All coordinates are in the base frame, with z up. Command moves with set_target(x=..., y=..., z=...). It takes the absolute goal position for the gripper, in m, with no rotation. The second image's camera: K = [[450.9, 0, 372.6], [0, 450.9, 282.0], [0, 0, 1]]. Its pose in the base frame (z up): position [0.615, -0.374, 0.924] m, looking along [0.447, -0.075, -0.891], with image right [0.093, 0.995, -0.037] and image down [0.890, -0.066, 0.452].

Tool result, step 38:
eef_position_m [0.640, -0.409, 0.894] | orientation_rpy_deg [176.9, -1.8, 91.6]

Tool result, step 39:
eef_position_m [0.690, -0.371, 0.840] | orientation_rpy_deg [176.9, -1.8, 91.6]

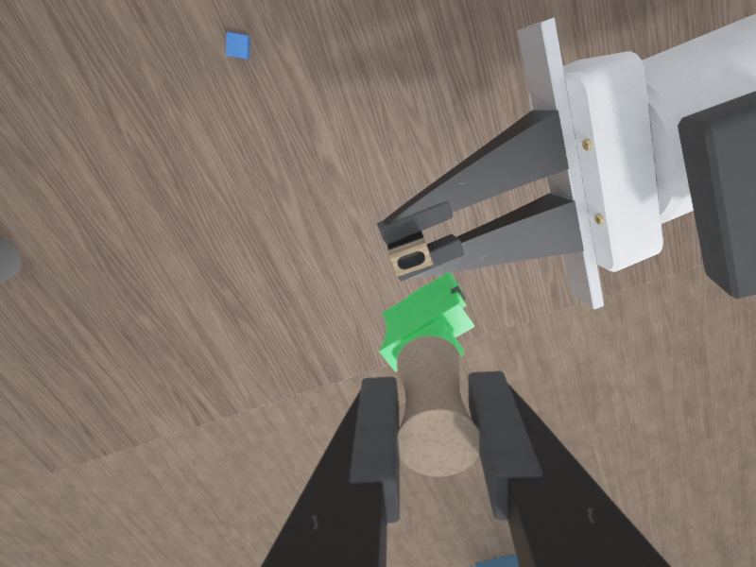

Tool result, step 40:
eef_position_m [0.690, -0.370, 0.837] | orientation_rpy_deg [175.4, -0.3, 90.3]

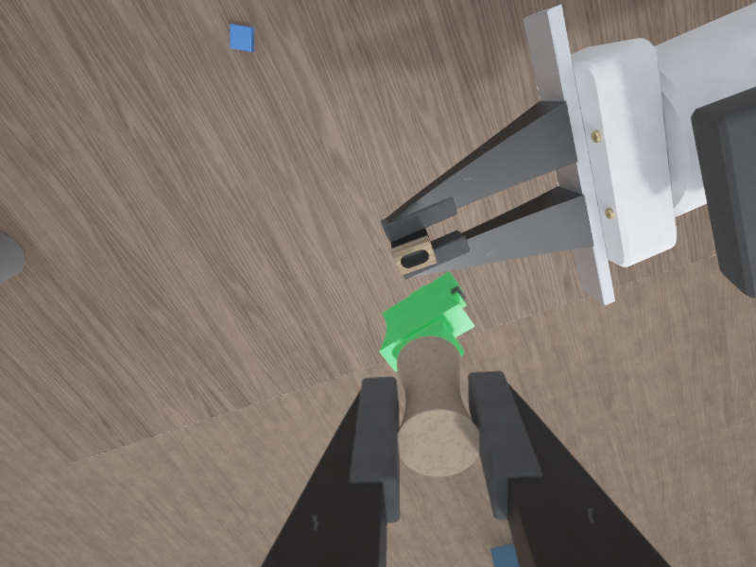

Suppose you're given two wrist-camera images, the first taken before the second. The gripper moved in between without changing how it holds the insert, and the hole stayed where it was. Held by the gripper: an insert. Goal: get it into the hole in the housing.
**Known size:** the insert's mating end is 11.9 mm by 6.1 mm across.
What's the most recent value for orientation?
[175.4, -0.3, 90.3]

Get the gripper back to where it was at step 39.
set_target(x=0.690, y=-0.371, z=0.840)
